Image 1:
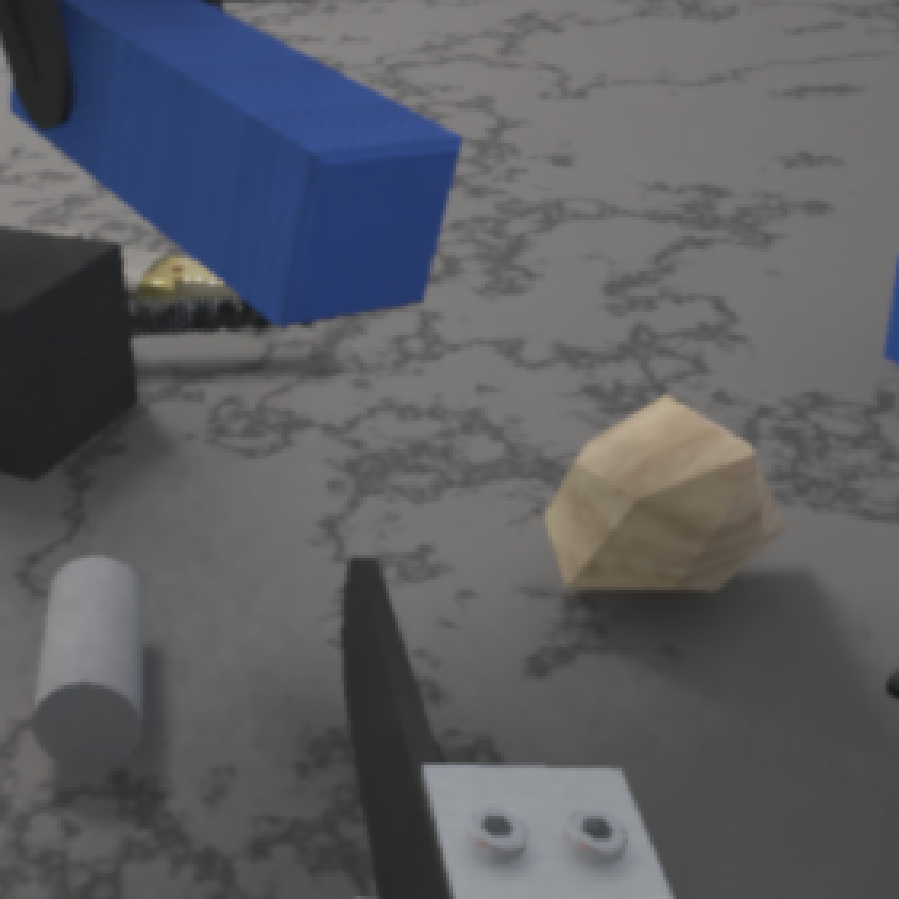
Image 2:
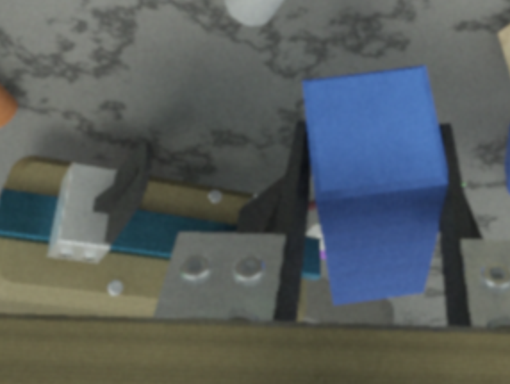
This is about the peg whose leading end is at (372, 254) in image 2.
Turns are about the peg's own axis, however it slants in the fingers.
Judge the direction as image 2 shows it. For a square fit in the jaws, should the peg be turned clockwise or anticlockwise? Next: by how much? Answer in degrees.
clockwise, 9 deg

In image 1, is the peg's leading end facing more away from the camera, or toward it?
toward

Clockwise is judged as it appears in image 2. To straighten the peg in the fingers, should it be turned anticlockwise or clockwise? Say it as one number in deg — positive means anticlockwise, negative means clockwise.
-9

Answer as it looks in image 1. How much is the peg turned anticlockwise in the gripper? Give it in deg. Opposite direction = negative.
-9

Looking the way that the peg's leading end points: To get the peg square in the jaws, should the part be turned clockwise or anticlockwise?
clockwise
